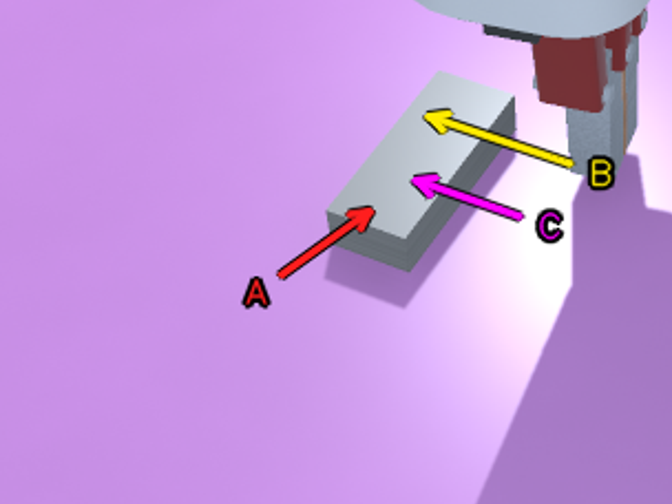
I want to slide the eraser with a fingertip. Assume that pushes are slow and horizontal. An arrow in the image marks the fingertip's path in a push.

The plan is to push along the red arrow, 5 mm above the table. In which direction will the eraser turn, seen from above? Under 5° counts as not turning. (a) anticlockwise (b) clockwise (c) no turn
c
